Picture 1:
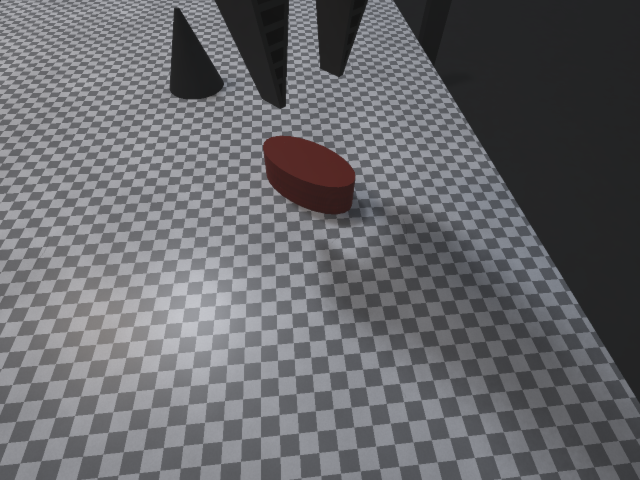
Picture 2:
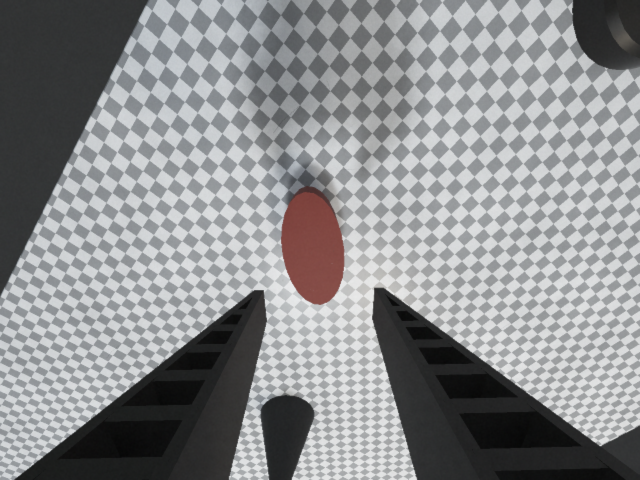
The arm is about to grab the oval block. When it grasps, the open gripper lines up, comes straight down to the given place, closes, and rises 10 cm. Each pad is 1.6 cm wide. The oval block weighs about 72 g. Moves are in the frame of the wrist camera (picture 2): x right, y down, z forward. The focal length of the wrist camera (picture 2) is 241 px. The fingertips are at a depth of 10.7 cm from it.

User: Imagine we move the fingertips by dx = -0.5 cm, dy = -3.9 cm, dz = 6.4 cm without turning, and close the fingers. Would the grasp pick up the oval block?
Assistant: Yes.

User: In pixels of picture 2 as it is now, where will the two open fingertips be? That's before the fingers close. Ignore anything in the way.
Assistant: (278, 226) and (346, 224)

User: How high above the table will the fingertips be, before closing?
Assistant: 1.6 cm

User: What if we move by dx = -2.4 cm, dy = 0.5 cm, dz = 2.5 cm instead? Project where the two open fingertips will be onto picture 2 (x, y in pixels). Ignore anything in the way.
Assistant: (232, 303) and (320, 301)

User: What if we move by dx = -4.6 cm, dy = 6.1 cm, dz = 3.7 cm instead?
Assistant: (202, 391) and (282, 390)

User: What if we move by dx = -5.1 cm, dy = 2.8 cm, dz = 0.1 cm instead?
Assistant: (152, 366) and (259, 364)

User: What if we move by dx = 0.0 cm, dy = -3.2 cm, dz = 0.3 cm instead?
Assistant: (267, 234) and (371, 232)

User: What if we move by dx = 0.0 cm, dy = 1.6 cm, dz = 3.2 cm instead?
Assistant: (278, 317) and (360, 316)

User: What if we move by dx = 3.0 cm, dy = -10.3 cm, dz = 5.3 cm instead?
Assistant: (328, 129) and (400, 128)

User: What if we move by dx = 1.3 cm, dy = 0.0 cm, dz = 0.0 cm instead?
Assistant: (295, 305) and (402, 303)
